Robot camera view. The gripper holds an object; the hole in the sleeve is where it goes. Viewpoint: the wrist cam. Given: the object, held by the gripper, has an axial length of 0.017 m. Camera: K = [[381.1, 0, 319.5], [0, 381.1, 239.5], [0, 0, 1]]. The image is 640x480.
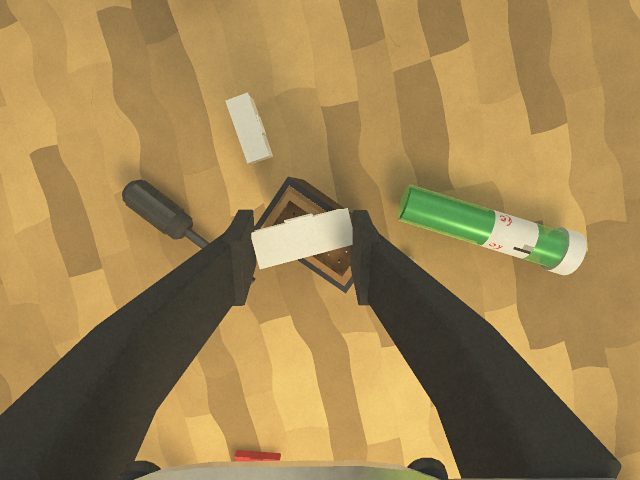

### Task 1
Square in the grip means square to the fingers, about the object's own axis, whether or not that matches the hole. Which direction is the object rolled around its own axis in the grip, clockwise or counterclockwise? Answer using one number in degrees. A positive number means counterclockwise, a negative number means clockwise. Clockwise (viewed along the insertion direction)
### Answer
14
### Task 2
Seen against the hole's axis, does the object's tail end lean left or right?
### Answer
right
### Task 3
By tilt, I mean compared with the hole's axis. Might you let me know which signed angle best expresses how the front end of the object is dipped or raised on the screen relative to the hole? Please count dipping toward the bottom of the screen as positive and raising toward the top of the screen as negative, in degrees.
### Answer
+3°
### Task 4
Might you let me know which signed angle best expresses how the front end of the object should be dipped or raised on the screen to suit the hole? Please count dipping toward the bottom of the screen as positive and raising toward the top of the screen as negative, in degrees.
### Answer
-3°
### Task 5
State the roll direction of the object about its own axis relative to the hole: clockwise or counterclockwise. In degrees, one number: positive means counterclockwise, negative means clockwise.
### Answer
49
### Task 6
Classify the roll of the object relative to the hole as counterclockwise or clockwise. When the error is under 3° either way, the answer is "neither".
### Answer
counterclockwise
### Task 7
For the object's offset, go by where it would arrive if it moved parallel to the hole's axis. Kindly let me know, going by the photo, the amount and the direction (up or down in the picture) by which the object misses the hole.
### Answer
Up, 2.1 mm
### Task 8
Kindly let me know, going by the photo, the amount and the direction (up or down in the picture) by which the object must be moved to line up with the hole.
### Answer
Down, 2.1 mm
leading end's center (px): (300, 235)
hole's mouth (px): (316, 238)
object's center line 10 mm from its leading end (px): (302, 237)
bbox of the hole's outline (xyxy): [270, 200, 361, 276]
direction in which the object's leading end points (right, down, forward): [-0.13, -0.09, 0.99]
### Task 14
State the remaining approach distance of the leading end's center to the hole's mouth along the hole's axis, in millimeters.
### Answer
Unclear when looking along the axis: probably 0 to 15 mm. A look from the side would help.
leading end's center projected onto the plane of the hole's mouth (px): (301, 234)
